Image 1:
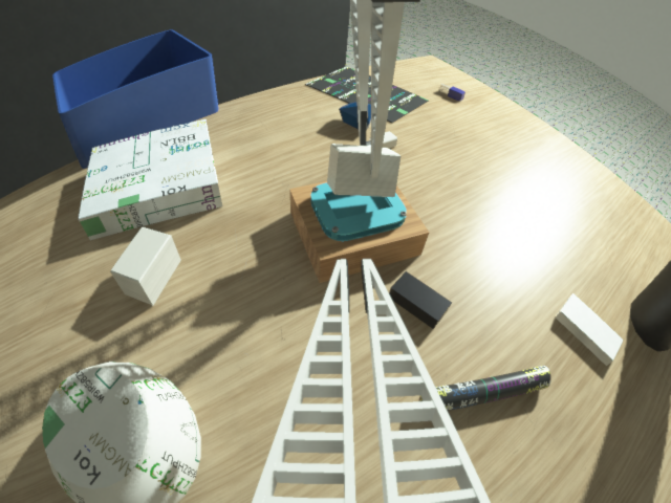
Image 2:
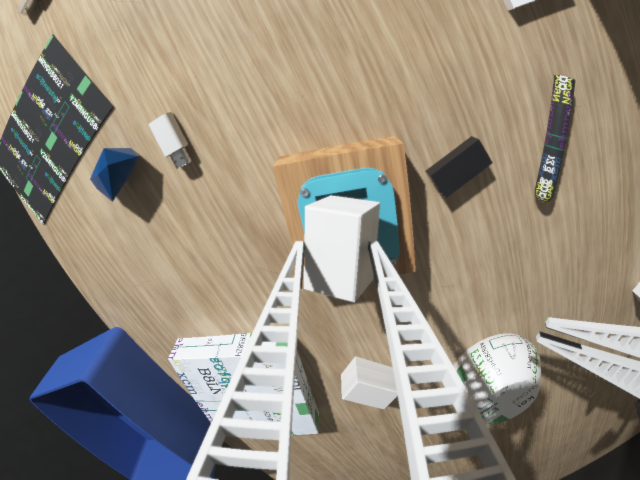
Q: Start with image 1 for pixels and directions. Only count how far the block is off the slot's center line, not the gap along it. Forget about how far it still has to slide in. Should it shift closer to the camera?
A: No

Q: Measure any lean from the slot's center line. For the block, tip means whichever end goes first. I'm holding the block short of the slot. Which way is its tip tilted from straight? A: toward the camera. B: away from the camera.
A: A
